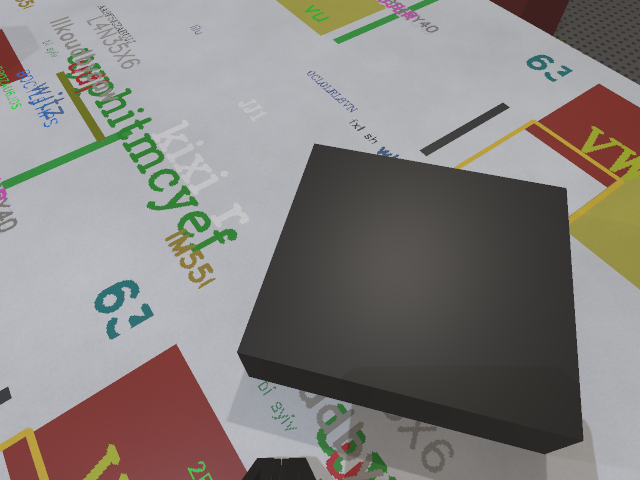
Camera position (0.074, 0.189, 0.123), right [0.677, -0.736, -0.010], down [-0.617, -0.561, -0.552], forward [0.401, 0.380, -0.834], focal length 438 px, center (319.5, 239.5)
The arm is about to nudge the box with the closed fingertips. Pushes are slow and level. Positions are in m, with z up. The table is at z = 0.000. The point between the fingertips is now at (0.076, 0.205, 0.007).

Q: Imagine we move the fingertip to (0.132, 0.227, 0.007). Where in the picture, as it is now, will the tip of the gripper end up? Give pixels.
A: (360, 262)

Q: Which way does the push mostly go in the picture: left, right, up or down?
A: up

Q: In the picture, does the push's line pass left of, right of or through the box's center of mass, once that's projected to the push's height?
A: Left of it

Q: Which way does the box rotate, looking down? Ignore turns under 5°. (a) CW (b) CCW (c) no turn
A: a

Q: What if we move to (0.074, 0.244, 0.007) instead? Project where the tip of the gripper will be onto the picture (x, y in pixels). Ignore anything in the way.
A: (172, 362)

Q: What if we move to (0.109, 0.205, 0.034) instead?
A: (378, 327)
